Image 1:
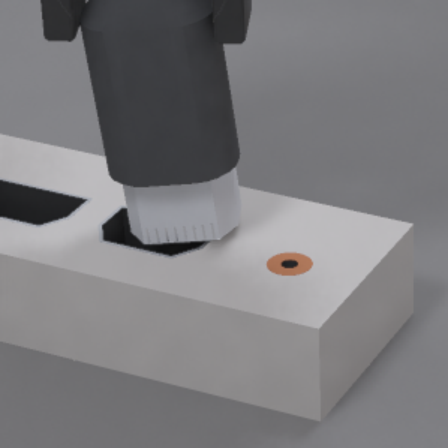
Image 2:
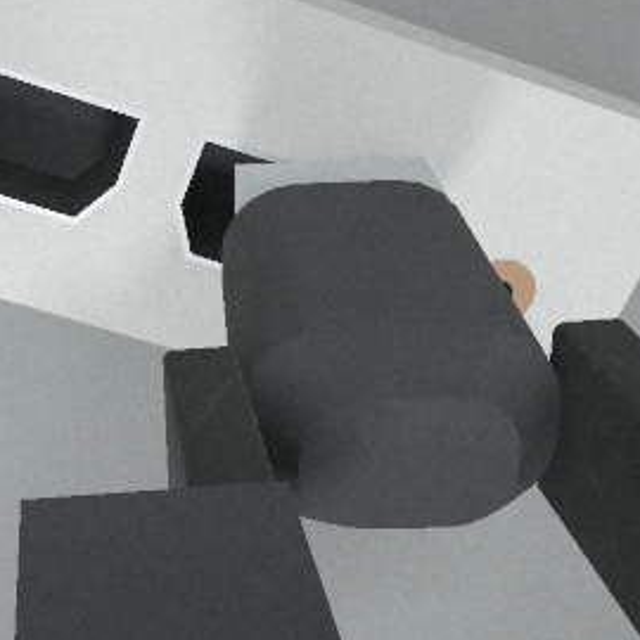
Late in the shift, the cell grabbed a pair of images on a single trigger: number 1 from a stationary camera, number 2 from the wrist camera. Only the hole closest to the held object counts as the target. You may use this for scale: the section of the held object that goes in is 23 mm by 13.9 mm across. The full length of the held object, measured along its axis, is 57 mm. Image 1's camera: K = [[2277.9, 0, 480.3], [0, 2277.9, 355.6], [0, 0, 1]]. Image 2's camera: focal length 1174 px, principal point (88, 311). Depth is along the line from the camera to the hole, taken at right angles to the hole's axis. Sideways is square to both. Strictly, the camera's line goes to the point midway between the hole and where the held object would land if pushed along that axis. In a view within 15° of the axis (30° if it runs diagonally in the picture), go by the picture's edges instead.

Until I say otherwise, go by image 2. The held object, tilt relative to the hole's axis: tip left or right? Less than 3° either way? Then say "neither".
Right

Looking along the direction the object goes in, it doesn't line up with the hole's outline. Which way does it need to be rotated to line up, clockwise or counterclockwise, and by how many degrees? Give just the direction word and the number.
clockwise 22

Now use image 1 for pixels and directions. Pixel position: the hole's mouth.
(153, 233)

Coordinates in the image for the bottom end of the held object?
(185, 226)

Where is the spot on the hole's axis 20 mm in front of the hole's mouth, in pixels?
(148, 149)

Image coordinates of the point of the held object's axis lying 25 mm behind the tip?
(167, 122)

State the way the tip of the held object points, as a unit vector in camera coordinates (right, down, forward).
[0.08, 0.83, 0.55]

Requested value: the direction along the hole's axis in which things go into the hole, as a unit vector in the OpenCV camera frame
[-0.02, 0.84, 0.54]

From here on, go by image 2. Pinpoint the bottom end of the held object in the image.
(327, 212)

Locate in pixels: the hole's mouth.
(271, 221)

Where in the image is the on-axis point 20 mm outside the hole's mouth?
(302, 283)

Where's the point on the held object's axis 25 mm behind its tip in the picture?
(354, 298)

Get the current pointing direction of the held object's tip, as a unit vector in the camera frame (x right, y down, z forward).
[0.06, -0.44, 0.90]

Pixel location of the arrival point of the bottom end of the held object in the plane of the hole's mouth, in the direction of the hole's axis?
(324, 209)

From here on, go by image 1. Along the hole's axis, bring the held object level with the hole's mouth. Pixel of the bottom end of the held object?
(186, 231)

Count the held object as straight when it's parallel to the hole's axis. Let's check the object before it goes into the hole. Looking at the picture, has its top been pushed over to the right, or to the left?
Left

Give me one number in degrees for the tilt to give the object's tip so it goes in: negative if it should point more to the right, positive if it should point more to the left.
+6°
